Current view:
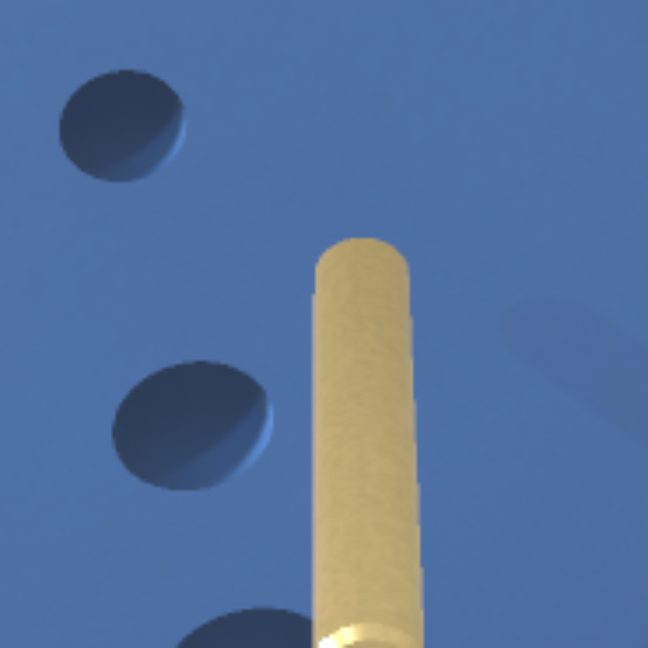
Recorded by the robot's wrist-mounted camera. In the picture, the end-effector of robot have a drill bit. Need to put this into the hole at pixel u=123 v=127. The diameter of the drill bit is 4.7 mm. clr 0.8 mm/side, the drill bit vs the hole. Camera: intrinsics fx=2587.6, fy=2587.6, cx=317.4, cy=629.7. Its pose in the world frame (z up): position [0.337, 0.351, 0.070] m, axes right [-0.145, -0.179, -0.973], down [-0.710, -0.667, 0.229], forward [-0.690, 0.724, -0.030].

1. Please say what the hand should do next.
Swing the drill bit's back end 10.4° to the right, pivoting on its leading end. Move the drill bit 9.4 mm to the left and 7.7 mm nearer to the camera. Then push it straight in.

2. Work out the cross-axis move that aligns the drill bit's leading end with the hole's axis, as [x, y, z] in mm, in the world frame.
[7.0, 0.0, 9.9]

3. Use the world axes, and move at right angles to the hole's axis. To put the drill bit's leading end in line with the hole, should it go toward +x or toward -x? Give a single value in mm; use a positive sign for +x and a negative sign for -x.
7.0

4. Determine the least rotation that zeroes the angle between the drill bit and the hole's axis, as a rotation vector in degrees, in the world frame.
[10, 0, 0]

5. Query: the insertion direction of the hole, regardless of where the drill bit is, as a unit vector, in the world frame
[0.00, 1.00, 0.00]
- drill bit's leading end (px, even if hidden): x=361, y=270
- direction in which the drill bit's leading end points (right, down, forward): [0.00, -0.70, 0.72]
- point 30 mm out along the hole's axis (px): x=214, y=511
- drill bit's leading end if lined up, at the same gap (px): x=139, y=198
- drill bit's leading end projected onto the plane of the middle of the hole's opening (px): x=337, y=200
